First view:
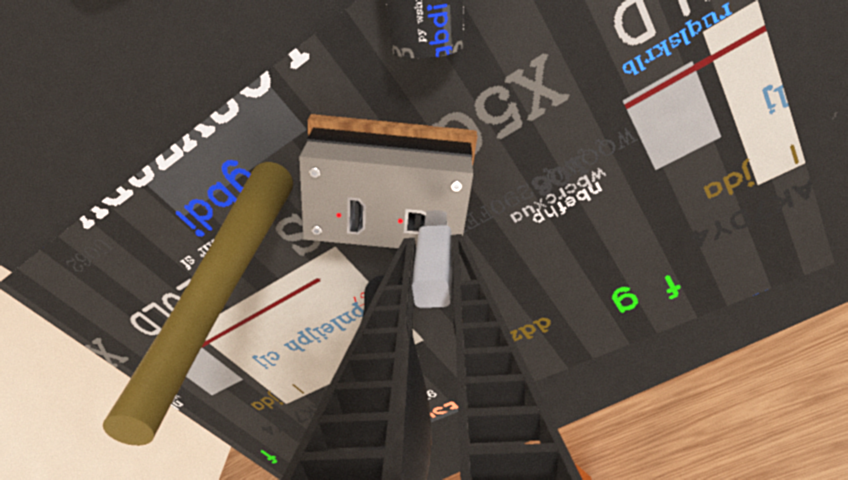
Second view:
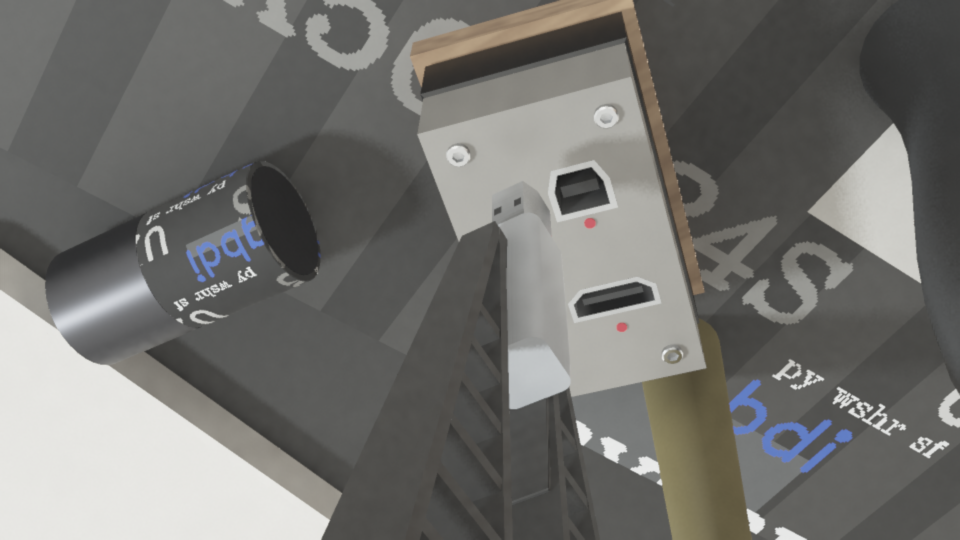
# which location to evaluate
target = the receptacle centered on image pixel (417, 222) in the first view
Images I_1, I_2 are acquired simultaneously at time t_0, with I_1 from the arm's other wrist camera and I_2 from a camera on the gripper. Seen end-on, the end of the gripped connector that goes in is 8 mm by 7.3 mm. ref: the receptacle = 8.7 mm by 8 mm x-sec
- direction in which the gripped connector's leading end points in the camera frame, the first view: [0.07, -0.57, 0.82]
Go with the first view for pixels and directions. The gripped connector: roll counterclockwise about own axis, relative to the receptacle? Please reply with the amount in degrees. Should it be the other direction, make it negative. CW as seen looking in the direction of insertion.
+12
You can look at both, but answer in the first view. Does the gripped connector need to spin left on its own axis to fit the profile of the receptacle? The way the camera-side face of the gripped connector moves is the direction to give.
no
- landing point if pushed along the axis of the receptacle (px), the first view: (437, 203)
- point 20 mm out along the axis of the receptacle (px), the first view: (415, 252)
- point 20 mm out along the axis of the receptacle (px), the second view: (585, 255)
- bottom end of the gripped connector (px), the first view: (437, 219)
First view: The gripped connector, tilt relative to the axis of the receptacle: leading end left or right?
right
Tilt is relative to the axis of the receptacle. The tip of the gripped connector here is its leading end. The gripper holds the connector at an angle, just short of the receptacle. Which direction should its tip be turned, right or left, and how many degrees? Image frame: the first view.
Left, 2 degrees
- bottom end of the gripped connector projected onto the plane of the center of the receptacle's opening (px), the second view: (518, 170)
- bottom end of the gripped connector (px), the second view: (517, 203)
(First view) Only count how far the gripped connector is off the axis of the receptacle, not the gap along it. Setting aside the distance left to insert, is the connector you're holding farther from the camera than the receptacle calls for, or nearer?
Nearer
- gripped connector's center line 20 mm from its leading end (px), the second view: (520, 277)
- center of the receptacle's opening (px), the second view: (580, 190)
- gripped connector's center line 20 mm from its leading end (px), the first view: (434, 251)
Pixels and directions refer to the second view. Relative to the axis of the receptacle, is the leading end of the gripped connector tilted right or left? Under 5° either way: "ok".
ok
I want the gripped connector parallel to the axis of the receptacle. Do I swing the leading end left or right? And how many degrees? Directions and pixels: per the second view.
1° right
